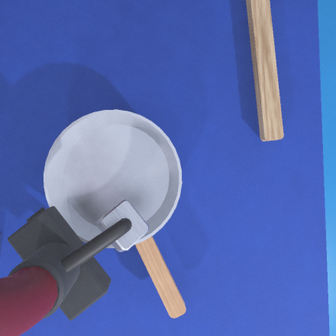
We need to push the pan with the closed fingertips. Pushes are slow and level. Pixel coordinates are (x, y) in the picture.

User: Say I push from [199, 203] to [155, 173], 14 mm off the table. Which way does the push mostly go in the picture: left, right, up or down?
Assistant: left

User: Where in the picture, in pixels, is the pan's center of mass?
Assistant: [117, 181]

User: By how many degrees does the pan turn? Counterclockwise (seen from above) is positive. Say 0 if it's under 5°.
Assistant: 16
